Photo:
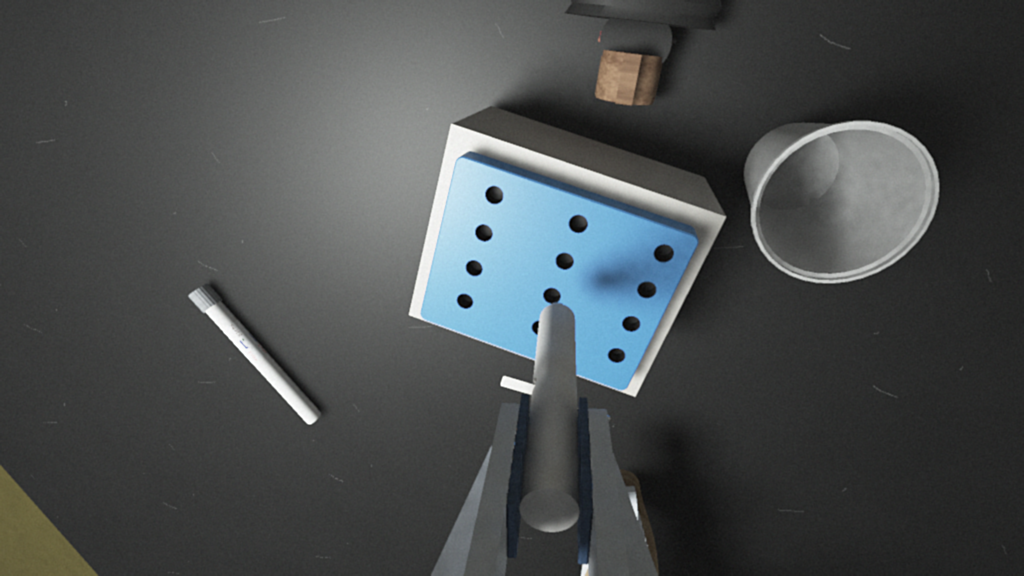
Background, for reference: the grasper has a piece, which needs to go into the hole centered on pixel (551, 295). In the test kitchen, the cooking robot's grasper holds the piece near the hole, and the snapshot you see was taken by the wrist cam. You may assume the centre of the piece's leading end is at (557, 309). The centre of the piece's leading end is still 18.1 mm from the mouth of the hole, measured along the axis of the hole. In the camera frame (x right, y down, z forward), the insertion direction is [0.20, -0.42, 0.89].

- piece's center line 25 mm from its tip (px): (556, 351)
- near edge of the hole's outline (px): (554, 288)
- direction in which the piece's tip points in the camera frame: [0.10, -0.42, 0.90]
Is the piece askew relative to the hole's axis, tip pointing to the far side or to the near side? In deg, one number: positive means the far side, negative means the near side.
1
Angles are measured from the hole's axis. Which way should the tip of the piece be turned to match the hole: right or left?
Right
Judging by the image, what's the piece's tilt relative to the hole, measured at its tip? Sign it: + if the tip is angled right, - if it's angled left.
-6°
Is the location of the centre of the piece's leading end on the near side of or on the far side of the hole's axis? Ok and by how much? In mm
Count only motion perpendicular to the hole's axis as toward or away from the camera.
5 mm to the near side
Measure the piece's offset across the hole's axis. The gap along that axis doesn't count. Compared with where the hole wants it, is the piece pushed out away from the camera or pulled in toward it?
Pulled in
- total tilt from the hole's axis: 6°
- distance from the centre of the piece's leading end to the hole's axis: 6 mm
